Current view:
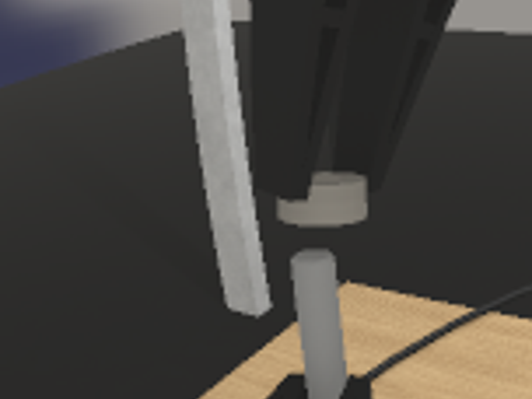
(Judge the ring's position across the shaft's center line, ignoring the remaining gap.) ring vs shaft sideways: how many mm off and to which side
2.4 mm, right
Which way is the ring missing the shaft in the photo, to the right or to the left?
It's missing it to the right.
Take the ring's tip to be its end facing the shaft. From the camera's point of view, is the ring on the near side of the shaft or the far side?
The near side.
